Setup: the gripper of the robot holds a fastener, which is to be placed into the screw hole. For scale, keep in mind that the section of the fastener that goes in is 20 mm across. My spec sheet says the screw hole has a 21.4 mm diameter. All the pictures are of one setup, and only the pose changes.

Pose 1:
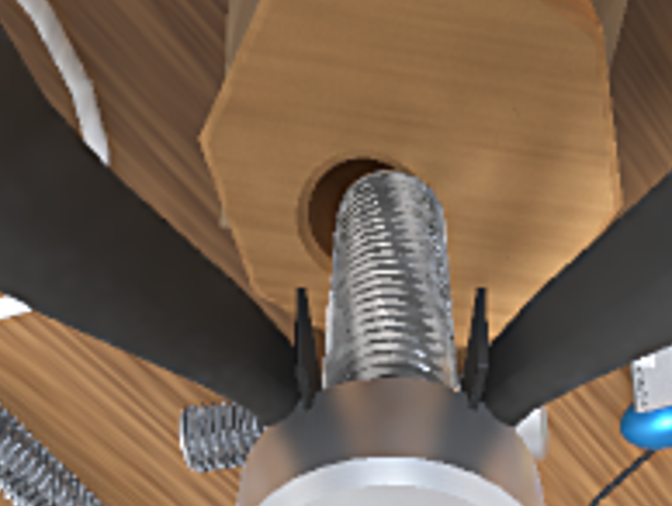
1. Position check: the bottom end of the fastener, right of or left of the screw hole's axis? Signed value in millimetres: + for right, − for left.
5.0

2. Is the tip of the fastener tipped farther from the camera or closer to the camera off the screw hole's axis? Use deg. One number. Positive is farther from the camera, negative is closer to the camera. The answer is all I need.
-1

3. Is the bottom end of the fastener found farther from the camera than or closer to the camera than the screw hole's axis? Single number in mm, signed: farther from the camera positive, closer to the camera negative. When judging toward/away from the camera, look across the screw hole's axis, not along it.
-3.1

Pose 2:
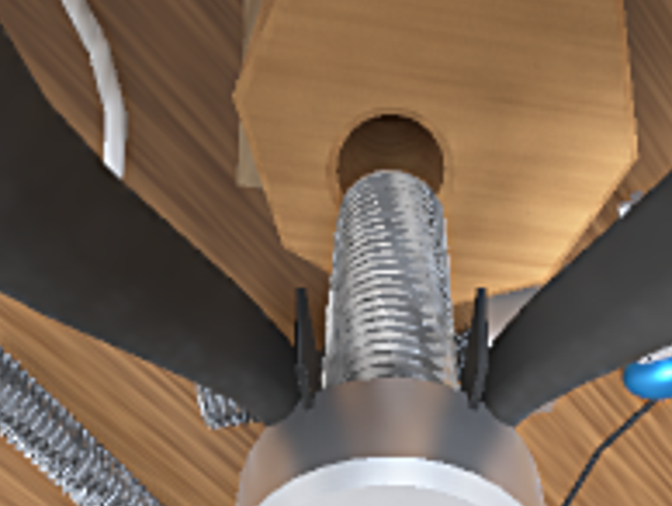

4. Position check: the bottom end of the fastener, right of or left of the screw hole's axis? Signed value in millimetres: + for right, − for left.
0.0

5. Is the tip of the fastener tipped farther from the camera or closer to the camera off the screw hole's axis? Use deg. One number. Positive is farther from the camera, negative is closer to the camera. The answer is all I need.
0

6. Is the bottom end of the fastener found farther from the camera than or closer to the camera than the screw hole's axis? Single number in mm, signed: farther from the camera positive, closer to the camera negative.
0.0

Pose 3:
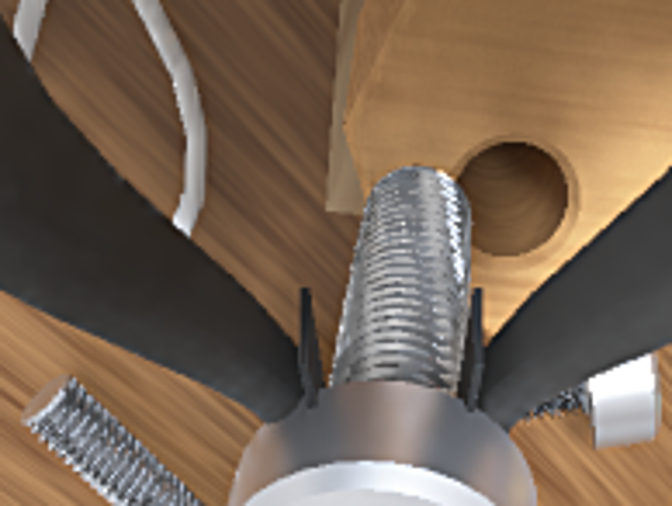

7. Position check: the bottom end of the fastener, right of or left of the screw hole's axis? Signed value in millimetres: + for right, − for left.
-17.0

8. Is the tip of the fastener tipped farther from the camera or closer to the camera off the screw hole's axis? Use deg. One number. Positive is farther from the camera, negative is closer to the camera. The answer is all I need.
0

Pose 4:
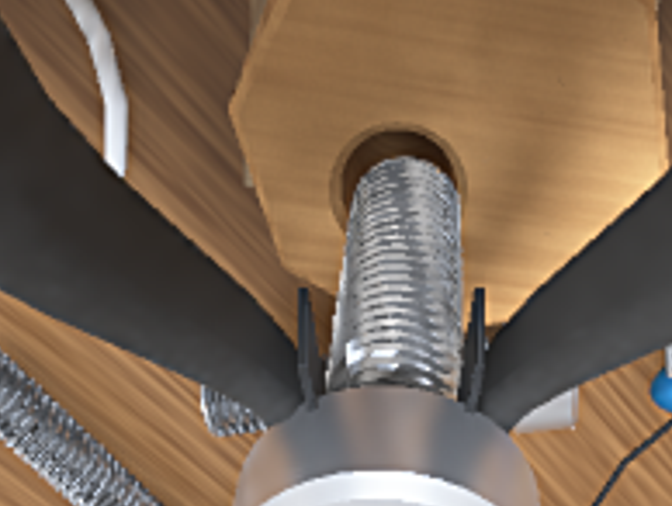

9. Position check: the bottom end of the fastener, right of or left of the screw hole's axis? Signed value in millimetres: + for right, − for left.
1.5

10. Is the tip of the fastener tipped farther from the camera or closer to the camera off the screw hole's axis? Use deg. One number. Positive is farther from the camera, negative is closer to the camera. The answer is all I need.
0

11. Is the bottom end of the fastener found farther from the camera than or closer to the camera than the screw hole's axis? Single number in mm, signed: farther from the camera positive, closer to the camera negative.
1.2

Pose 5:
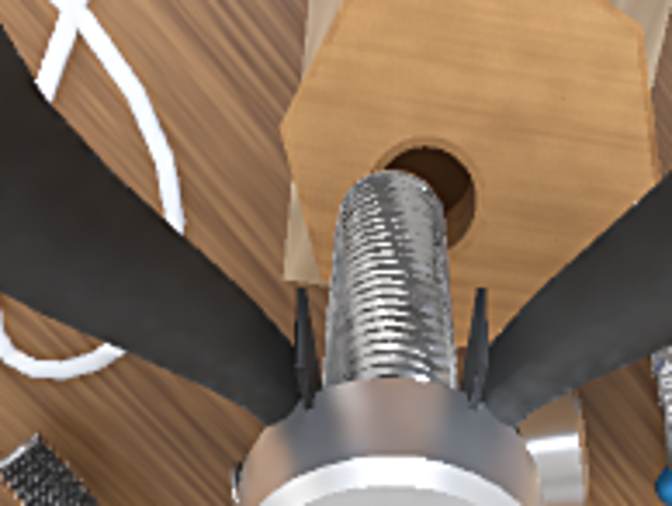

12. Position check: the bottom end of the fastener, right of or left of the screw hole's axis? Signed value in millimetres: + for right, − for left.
-5.7

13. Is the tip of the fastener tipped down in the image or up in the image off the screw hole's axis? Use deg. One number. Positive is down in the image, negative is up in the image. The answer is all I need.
-15

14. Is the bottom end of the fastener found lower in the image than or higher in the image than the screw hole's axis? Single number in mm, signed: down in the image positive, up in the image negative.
-0.7

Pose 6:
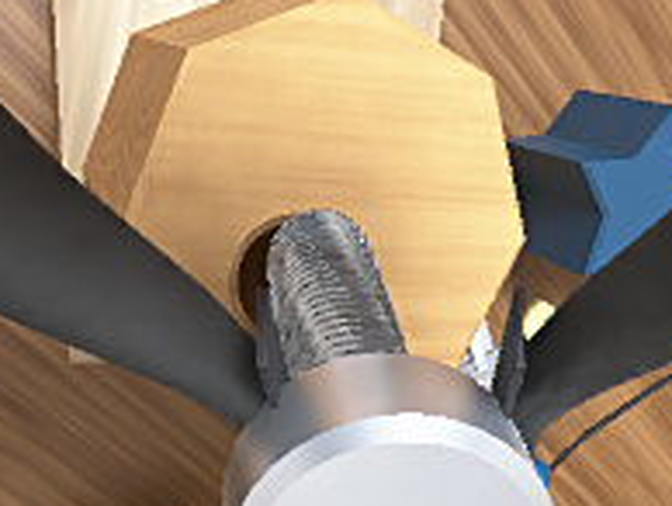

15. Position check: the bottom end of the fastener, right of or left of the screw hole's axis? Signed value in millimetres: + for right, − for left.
4.4

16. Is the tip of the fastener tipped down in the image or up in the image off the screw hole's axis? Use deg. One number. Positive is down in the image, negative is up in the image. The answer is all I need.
-7

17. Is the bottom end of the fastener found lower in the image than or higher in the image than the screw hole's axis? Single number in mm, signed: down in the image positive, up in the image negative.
-4.4

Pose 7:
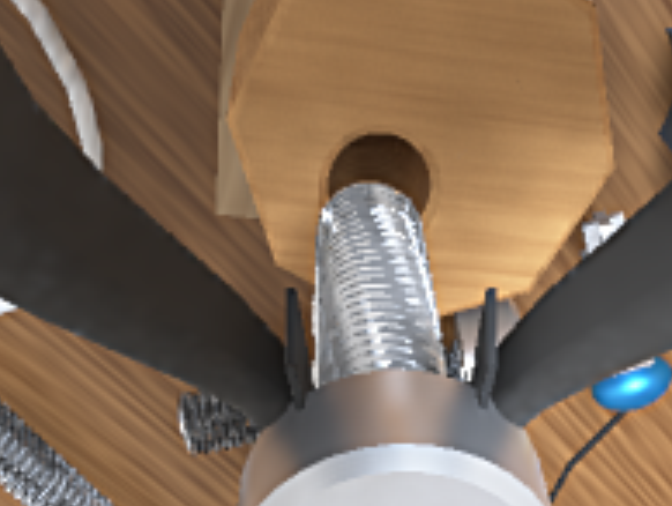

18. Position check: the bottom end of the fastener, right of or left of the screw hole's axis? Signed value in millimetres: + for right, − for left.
-3.3

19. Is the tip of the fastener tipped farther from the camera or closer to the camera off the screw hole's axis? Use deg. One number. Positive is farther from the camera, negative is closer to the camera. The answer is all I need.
0

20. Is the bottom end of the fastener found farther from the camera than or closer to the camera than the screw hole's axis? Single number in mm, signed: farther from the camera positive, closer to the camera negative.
-2.6

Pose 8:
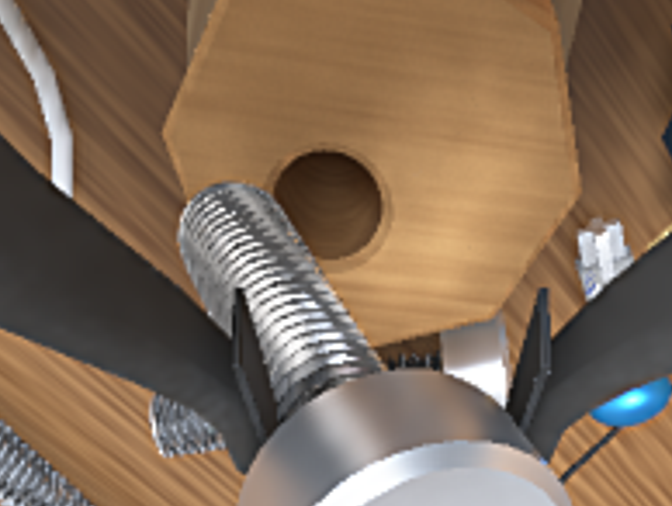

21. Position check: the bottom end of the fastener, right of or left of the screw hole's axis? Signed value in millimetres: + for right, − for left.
-16.6

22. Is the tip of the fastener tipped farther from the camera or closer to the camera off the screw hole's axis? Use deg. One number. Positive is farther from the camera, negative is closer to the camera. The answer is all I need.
5
